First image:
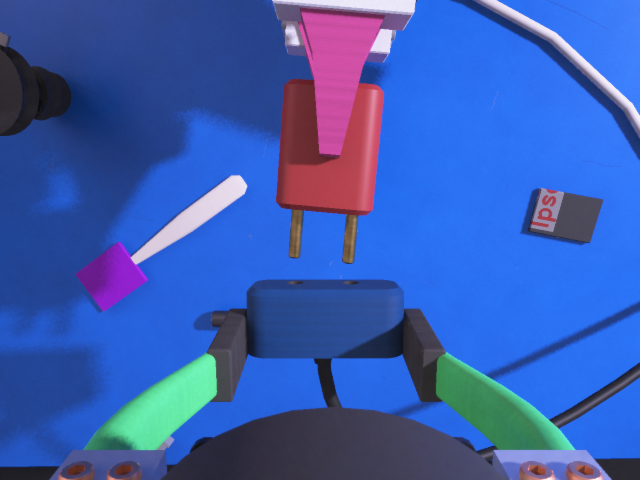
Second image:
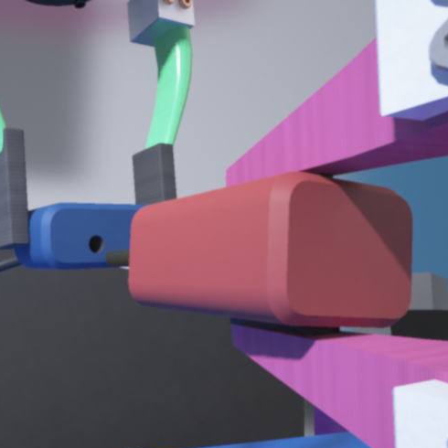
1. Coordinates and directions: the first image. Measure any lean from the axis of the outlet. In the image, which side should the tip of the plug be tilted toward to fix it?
Right
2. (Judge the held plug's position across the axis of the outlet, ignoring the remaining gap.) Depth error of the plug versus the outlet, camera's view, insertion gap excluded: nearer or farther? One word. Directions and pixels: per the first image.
farther
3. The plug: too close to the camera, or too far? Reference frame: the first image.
Too far
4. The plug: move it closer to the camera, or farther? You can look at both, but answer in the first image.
Closer
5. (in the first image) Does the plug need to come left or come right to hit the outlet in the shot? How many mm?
Right, 0.7 mm
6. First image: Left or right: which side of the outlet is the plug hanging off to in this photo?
left
